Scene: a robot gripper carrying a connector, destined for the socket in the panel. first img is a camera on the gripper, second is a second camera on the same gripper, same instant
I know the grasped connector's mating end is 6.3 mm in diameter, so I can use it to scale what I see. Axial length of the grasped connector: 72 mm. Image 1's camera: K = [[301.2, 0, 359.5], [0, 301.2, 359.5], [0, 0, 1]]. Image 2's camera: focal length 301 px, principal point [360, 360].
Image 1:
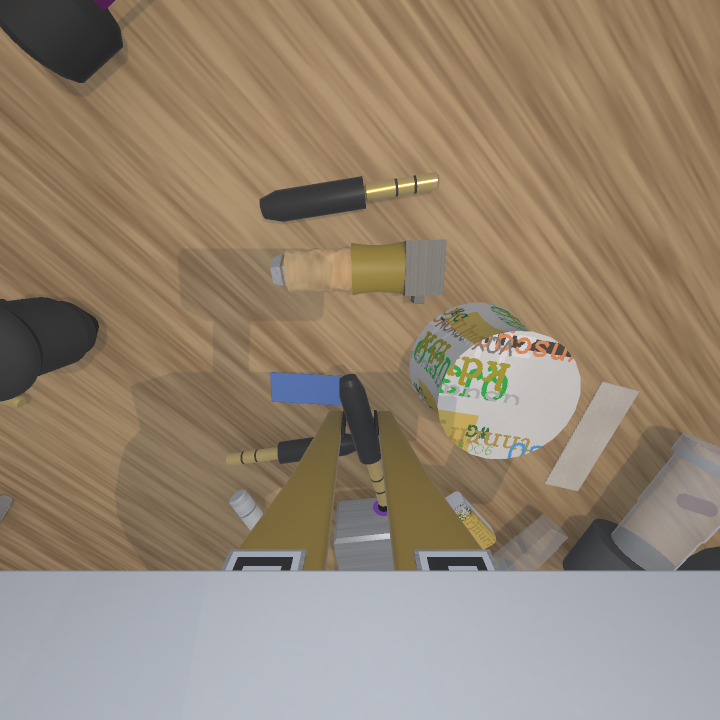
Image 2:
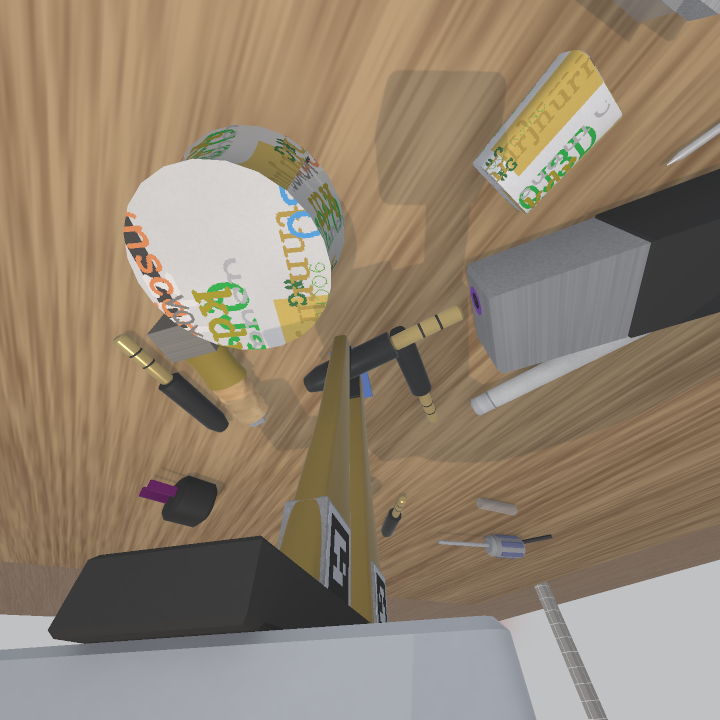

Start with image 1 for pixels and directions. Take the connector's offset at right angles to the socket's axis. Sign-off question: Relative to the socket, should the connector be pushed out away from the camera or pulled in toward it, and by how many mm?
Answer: Out away from the camera, 4.3 mm
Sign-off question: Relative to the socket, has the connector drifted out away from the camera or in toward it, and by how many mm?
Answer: In toward the camera, 4.3 mm
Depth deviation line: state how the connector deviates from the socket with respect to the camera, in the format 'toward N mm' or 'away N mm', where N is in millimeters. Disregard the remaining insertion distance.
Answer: toward 4.3 mm
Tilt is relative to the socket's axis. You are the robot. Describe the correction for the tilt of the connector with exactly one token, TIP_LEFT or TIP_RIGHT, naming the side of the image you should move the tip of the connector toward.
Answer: TIP_LEFT
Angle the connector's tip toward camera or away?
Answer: toward
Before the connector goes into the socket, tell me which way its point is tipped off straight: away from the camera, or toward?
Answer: Away
